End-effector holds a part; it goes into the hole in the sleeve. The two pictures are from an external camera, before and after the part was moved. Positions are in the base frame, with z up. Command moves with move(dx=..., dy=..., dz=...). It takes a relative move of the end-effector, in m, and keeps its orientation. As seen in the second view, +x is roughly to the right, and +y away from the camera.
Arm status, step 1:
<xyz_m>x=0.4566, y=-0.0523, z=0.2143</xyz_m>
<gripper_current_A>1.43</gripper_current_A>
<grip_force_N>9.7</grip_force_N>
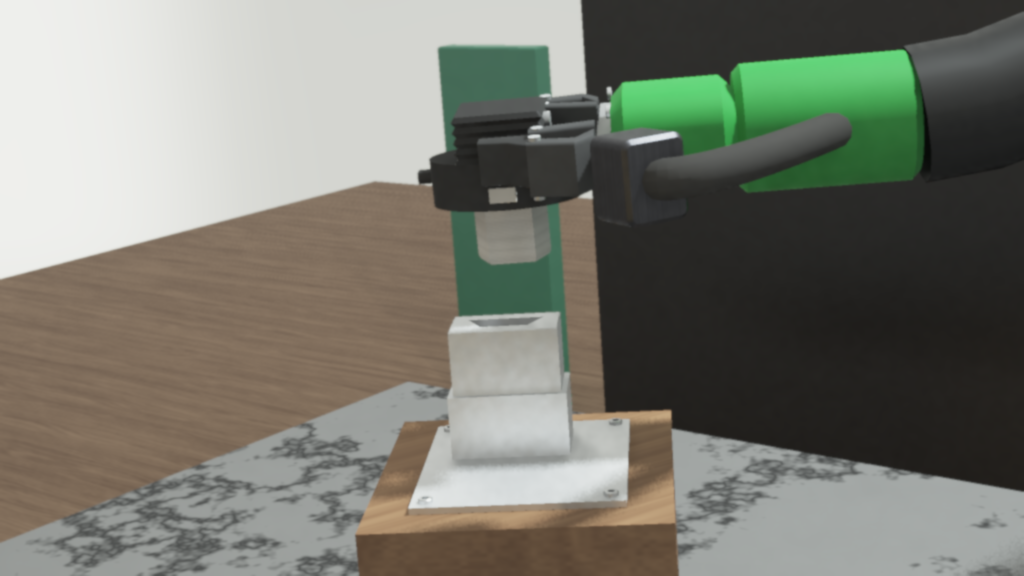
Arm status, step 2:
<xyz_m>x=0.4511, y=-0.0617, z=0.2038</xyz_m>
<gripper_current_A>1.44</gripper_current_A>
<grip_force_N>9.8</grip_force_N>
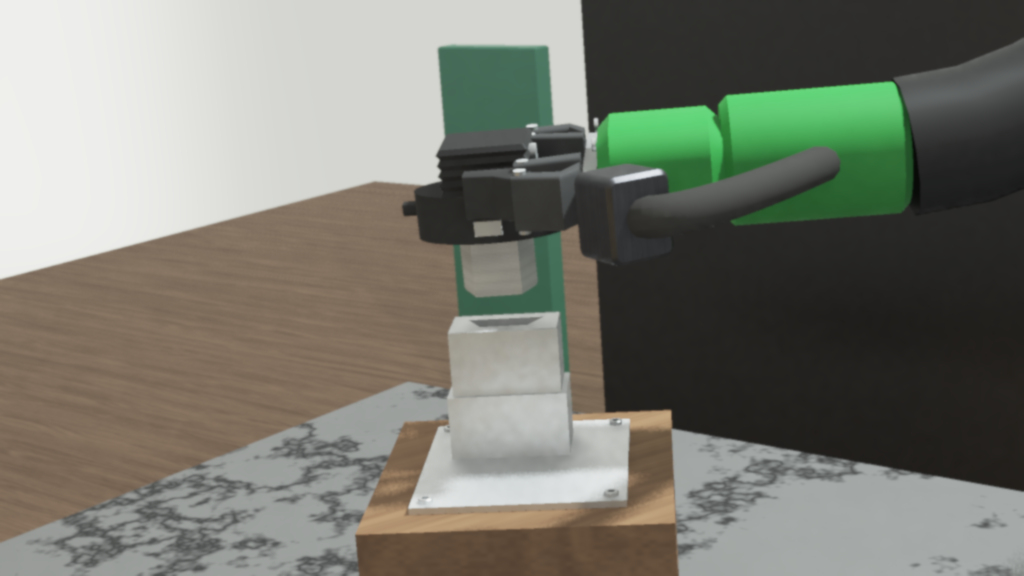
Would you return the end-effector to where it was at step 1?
move(dx=0.0055, dy=0.0094, dz=0.0105)
